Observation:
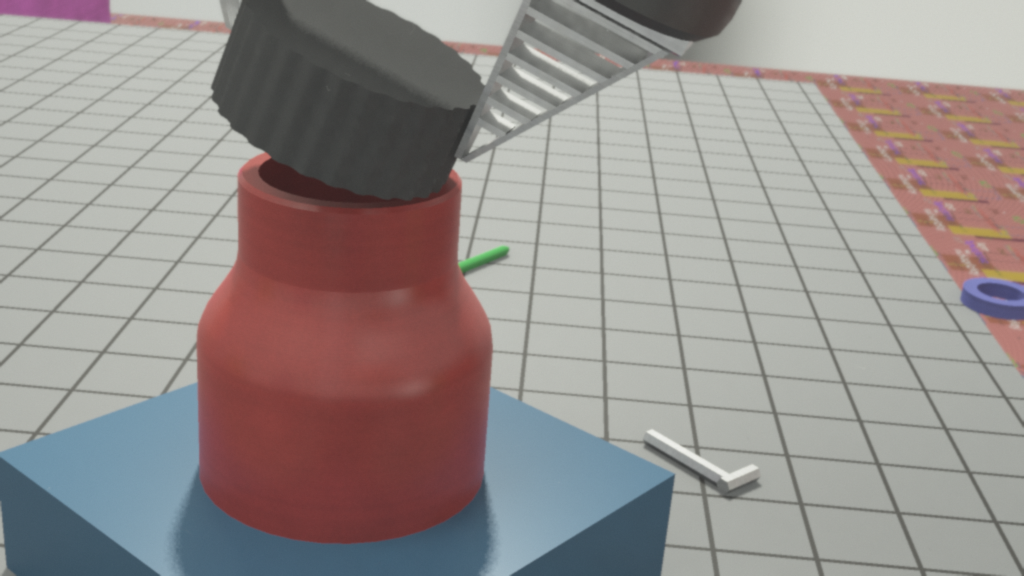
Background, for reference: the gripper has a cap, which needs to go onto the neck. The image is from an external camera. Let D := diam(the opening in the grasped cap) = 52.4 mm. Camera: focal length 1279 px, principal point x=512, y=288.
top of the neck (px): x=351, y=172
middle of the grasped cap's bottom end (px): x=332, y=130
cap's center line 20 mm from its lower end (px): x=364, y=52
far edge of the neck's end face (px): x=351, y=142
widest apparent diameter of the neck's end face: 215 px
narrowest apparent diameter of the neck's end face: 65 px
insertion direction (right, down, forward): [-0.07, 0.92, 0.38]
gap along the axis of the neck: 10.3 mm
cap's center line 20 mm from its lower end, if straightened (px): x=333, y=42
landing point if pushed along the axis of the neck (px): x=331, y=174
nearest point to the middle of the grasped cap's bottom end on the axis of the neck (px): x=352, y=129
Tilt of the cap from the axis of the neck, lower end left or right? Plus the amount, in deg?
left, 20°
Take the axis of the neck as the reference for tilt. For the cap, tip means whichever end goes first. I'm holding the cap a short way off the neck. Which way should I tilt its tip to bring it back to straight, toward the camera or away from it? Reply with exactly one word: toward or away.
toward
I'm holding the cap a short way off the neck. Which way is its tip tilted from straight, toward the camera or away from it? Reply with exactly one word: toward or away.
away
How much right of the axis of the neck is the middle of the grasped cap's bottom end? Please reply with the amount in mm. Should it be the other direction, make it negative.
-4.5
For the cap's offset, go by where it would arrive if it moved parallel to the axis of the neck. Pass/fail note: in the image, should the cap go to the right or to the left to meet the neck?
To the right
